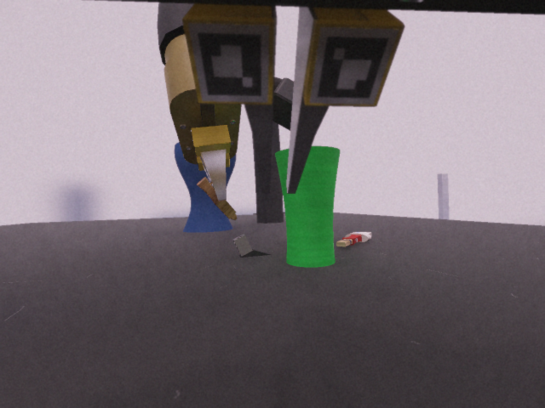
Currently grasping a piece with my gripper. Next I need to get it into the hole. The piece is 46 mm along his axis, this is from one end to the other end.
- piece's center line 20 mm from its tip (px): [221, 203]
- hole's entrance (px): [238, 237]
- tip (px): [236, 219]

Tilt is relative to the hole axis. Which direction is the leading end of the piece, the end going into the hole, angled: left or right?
right

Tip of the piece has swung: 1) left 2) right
2

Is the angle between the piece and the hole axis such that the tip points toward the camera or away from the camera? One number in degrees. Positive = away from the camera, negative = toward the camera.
22

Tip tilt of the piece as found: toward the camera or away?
As found, the tip is tilted 22° away from the camera.

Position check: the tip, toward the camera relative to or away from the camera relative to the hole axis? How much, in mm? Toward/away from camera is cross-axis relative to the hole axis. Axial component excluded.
Unclear from this view: somewhere between 4.0 mm away and 24.0 mm away. I'd look again from closer, or from another side.
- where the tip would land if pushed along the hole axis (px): [242, 233]
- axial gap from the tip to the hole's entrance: 13.4 mm

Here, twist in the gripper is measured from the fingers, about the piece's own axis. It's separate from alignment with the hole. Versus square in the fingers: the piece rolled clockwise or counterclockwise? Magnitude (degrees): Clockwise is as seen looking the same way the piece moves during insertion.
Can't tell exactly from this view: probably between 37° clockwise and 30° counterclockwise. A closer look or another angle would help.
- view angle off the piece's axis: 62°

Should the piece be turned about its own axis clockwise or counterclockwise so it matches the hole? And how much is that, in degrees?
Hard to tell from this view: probably between 66° clockwise and 1° counterclockwise. A closer look or another angle would help.
